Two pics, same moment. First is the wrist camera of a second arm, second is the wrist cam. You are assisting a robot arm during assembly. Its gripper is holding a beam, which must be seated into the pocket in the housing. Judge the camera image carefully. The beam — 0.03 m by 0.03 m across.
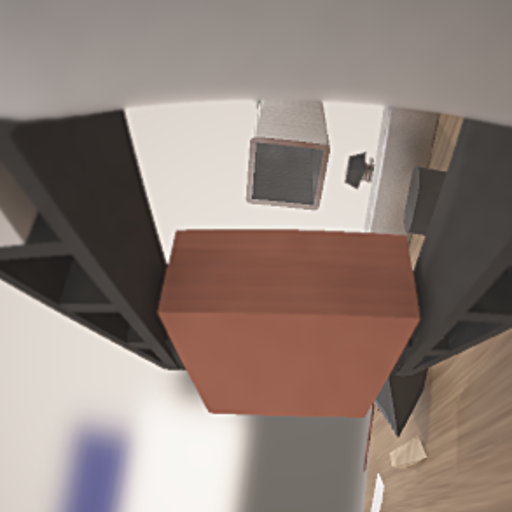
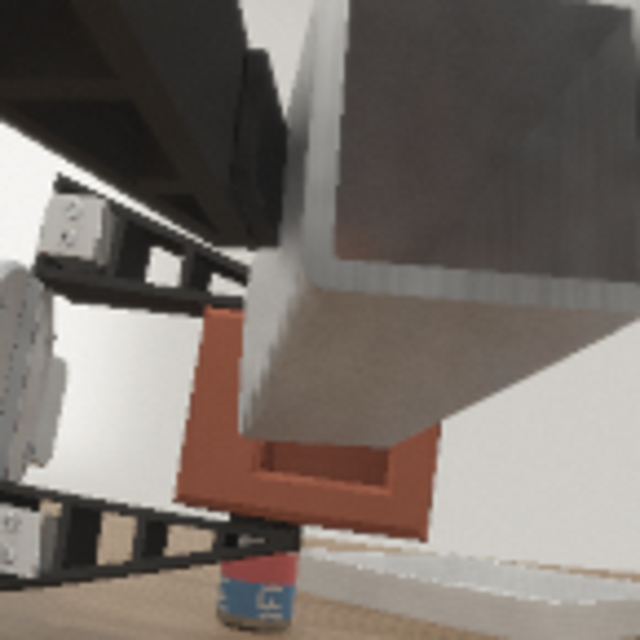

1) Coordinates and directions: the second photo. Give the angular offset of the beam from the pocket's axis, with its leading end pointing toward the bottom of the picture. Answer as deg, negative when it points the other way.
-1.6
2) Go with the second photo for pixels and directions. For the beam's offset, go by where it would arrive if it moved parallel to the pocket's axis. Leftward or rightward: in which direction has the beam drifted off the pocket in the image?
Rightward
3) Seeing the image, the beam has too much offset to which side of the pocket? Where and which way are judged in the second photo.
The right
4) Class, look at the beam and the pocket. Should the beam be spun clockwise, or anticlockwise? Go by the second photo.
clockwise
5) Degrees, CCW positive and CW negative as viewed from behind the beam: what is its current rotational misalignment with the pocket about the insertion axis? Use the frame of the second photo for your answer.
5.8°
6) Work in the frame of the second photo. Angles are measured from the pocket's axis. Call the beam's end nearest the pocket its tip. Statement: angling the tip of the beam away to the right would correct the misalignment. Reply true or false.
true
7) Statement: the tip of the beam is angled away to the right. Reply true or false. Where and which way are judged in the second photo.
false
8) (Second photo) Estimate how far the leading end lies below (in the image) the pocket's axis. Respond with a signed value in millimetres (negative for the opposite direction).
-0.1
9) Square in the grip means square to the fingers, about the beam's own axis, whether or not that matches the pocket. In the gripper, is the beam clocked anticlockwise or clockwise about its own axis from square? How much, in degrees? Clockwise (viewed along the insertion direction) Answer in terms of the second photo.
clockwise, 0.1 deg
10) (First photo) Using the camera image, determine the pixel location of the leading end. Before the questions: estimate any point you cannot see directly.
(286, 174)
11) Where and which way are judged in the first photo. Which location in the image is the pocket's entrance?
(283, 309)
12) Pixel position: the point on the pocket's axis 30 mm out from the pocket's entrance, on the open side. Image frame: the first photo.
(286, 231)
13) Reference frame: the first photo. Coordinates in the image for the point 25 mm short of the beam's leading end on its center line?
(287, 149)
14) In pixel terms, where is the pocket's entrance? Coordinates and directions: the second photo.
(330, 415)
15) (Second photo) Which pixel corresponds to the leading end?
(321, 363)
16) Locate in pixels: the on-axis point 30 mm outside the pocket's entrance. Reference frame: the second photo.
(315, 395)
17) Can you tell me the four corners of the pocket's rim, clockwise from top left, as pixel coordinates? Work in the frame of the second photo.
(278, 346), (401, 362), (384, 486), (258, 469)
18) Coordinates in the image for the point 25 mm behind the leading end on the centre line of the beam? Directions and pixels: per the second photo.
(339, 339)
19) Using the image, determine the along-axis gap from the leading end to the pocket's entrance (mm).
65.1 mm
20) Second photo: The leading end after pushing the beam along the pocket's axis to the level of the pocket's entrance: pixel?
(352, 415)
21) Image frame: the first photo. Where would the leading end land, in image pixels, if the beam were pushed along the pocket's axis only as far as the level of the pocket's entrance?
(281, 318)
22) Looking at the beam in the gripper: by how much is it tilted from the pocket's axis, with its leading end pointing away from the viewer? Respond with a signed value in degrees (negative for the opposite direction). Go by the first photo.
-13.4
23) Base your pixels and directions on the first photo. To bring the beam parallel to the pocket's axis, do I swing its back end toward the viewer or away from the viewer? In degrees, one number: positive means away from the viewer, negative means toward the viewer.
-13.4
